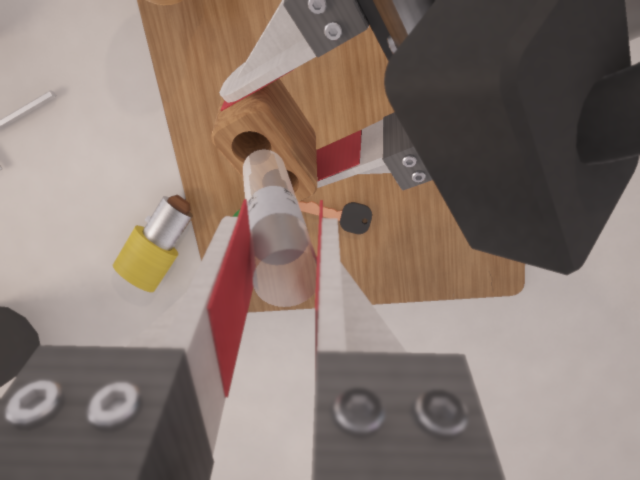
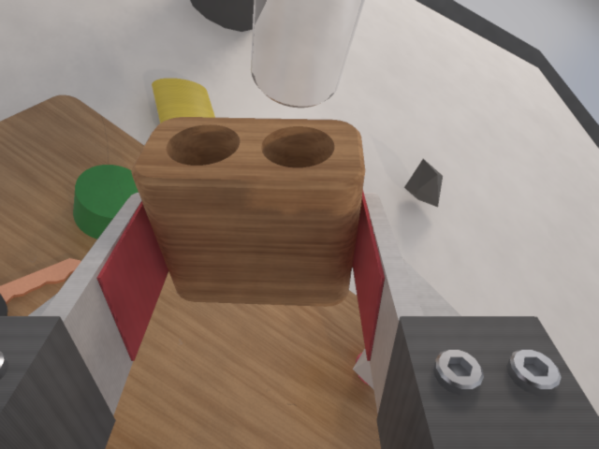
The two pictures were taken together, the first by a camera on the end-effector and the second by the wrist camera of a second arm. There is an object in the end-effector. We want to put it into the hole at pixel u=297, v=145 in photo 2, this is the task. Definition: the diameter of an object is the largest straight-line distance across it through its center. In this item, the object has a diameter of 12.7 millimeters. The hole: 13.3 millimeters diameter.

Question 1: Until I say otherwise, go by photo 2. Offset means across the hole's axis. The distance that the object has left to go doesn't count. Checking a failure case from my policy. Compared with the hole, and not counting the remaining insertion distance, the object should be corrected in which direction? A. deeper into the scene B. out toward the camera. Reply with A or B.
A

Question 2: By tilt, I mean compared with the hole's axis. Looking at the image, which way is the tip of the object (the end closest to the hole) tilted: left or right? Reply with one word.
left

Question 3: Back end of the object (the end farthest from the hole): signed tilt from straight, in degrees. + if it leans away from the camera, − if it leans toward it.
-17°

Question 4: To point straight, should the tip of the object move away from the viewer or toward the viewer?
toward

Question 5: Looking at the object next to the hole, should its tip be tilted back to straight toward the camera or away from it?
Its tip should be tilted back toward the camera.
